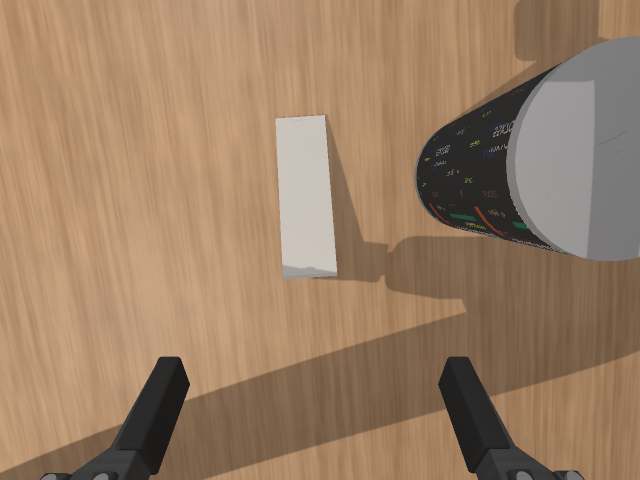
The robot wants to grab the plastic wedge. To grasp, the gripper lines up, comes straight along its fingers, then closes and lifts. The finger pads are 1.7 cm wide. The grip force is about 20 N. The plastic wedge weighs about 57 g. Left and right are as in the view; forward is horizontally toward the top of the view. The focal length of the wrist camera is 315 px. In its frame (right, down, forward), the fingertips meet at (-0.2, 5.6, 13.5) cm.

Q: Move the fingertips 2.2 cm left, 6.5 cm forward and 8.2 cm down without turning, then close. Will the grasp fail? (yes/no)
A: no

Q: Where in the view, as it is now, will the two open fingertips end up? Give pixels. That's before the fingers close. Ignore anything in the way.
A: (196, 209) and (364, 210)

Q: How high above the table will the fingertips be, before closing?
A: 1.0 cm

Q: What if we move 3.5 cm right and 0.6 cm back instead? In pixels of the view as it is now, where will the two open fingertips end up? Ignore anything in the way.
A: (269, 382) and (522, 382)

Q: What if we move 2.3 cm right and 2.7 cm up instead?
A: (222, 414) and (540, 413)
